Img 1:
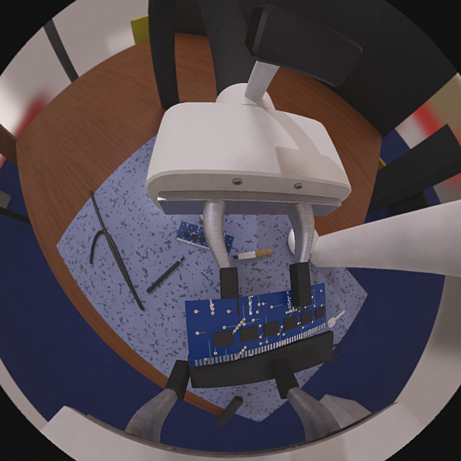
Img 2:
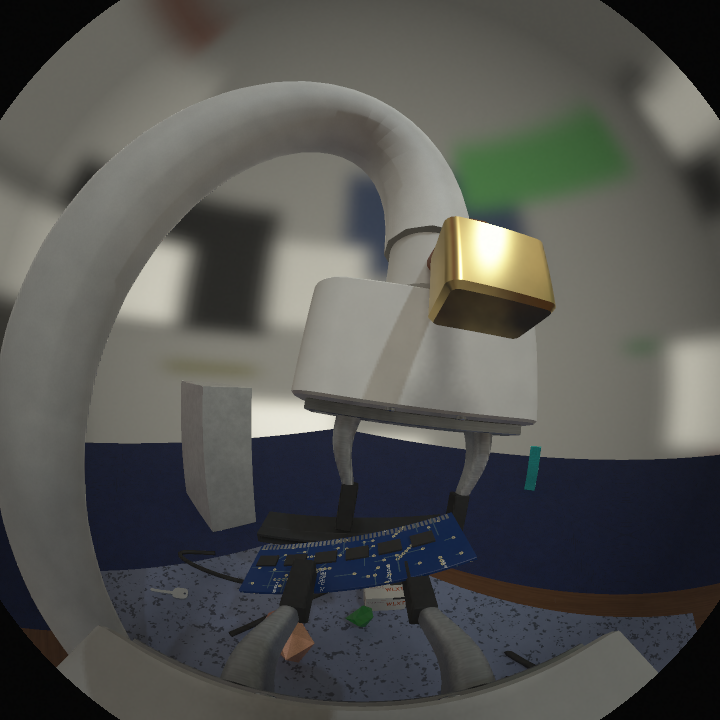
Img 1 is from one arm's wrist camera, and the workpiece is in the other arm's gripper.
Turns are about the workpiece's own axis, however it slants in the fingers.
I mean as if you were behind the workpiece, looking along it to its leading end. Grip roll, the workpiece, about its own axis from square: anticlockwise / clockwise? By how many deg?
anticlockwise, 14°

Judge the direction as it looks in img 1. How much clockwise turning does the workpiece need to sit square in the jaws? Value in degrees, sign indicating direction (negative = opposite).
14

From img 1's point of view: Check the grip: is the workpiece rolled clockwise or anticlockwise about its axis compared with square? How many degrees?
anticlockwise, 14°
